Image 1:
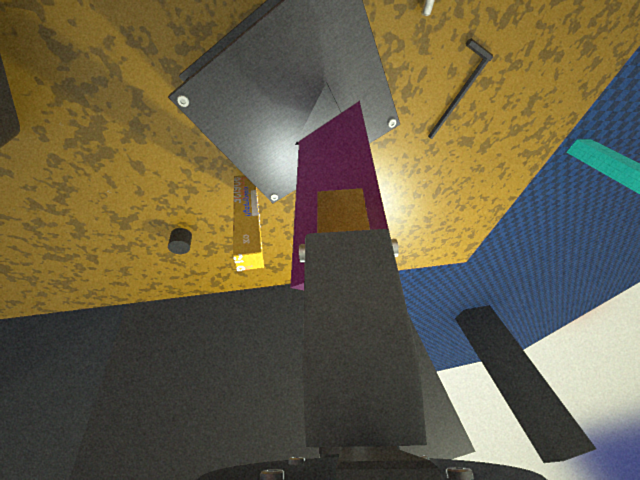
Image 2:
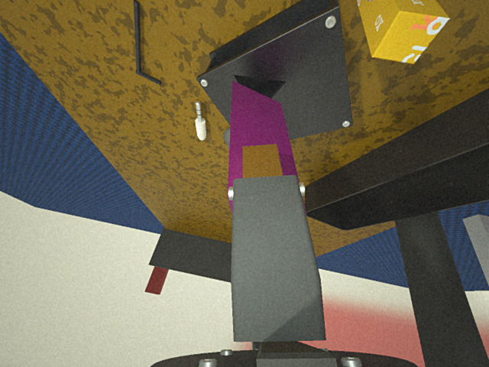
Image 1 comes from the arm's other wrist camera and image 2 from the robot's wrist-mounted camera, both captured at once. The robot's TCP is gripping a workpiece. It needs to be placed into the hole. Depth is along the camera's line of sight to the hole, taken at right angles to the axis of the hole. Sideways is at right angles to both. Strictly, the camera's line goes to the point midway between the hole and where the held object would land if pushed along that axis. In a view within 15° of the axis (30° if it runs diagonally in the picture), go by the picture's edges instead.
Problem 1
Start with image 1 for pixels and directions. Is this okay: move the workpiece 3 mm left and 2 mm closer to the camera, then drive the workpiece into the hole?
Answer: Not yet. Swing the workpiece's tail end 13 degrees right, pivoting on its tip. Turn it 24 degrees counterclockwise, as seen from its tail end. Then make that move, and guide it straight in.
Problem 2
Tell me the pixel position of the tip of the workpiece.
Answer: (338, 137)
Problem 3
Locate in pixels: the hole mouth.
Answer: (325, 124)
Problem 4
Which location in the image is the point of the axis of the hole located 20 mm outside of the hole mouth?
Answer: (333, 137)
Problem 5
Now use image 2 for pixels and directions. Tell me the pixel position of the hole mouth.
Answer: (258, 92)
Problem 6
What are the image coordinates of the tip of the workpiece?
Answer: (250, 105)
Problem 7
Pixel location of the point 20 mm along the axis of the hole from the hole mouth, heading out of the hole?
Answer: (254, 107)
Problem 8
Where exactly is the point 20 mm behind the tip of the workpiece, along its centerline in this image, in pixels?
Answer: (251, 120)
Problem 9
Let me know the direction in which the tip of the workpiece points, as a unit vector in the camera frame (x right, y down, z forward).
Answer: [-0.02, -0.80, 0.60]
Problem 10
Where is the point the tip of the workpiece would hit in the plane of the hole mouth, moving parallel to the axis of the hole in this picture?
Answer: (254, 91)
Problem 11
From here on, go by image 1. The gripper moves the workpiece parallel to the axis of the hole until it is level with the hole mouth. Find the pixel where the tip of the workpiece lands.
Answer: (330, 124)
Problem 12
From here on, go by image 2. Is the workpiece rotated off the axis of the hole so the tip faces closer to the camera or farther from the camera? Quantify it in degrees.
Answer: 8 degrees farther
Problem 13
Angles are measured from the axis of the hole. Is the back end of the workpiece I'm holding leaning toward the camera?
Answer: Yes.
